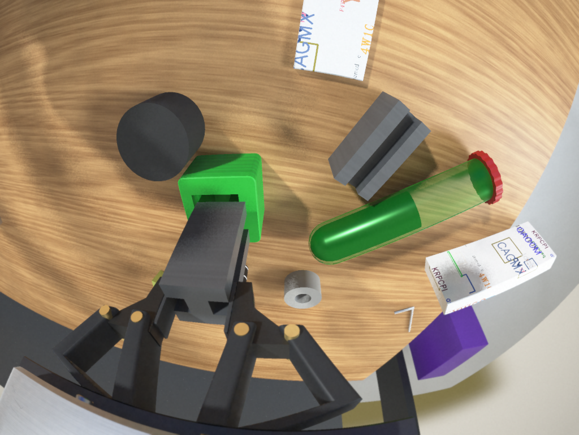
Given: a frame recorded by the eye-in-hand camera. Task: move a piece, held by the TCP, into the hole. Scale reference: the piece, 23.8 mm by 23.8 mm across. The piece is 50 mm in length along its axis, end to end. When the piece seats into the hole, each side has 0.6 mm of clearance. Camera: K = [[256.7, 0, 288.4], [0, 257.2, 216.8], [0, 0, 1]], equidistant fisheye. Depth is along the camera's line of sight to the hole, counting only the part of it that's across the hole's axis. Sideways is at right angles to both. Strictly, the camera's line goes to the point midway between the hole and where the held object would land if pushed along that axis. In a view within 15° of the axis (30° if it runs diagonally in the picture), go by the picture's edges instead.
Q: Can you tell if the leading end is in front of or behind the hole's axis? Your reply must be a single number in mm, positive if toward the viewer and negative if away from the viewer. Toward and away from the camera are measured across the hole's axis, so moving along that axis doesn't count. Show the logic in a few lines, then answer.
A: Leading end at (224, 221), hole at (217, 214)
Gap along the axis ≈ 8.7 mm
Pushed straight in, it lands at (227, 211)
Its miss has a component of 6.0 px toward the viewer
Scale that way ≈ 1.48 px/mm
Offset = 6.0 / 1.48 = 4.1 mm
Answer: 4.1

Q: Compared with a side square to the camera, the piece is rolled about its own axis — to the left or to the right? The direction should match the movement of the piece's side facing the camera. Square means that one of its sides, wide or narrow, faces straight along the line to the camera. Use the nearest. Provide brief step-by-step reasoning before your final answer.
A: Across its leading end, its midline runs from (201, 221) to (247, 222)
Square to the camera, that would run from (201, 214) to (246, 229)
So it's rolled about 23° to the left
Answer: Left
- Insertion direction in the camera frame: [0.00, -0.60, 0.80]
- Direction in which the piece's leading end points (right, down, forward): [0.00, -0.60, 0.80]
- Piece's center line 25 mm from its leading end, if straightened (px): (212, 258)
